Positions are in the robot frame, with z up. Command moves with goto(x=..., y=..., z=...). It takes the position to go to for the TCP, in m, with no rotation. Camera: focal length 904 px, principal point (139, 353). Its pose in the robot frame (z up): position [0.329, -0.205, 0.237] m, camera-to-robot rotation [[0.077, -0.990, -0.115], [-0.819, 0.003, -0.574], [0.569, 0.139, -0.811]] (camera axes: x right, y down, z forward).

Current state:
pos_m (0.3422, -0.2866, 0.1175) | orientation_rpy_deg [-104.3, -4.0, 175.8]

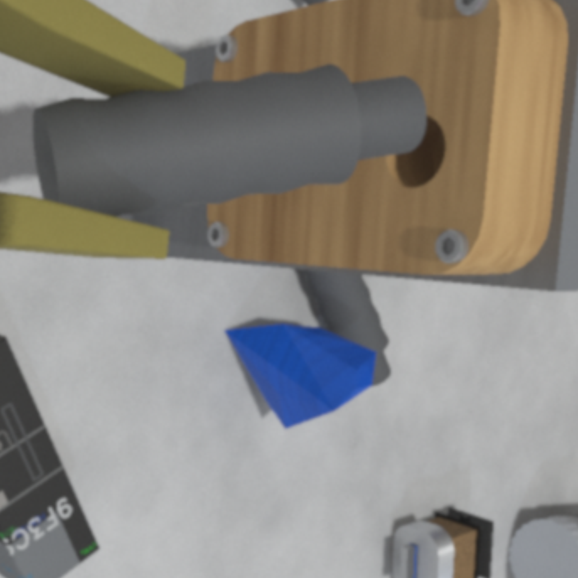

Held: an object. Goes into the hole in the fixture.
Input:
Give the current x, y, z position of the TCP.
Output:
(0.3422, -0.2866, 0.1175)

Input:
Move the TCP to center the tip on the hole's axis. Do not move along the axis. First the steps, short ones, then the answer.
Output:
Now at (0.3422, -0.2866, 0.1175)
Move by (-0.0050, -0.0003, -0.0080)
x: 0.3422 - 0.0050 = 0.3372
y: -0.2866 - 0.0003 = -0.2869
z: 0.1175 - 0.0080 = 0.1095
So: goto(x=0.3372, y=-0.2869, z=0.1095)
